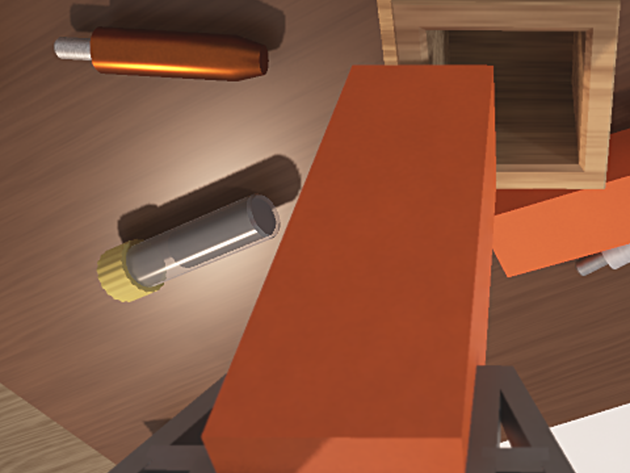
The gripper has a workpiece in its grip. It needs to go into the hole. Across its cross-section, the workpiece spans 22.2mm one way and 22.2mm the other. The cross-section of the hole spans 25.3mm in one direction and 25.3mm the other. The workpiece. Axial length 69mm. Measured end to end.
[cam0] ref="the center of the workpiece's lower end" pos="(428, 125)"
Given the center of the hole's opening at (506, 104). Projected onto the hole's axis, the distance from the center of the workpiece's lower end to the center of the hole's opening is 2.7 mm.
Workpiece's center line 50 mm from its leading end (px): (381, 353)
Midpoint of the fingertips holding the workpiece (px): (376, 378)
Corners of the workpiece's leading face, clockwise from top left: (352, 64), (493, 65), (496, 180), (369, 180)
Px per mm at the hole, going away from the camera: 5.3
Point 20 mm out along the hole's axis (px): (503, 172)
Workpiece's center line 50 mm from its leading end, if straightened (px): (381, 353)
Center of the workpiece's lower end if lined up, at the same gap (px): (506, 112)
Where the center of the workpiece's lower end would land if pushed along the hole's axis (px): (430, 117)
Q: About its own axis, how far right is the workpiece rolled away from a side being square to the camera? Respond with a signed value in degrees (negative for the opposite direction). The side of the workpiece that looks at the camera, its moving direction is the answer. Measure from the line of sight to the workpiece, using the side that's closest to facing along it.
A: -14.3
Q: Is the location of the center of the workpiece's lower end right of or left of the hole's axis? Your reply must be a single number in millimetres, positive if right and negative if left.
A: -12
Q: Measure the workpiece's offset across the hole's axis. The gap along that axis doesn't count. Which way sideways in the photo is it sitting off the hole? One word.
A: left
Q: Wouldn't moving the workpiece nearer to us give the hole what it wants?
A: Yes
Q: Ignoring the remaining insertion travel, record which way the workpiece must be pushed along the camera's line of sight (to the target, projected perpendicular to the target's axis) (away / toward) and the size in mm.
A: Toward, 5 mm
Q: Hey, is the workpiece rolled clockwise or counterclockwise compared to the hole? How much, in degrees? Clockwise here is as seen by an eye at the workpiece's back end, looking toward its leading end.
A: 0.0°
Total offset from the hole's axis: 13 mm
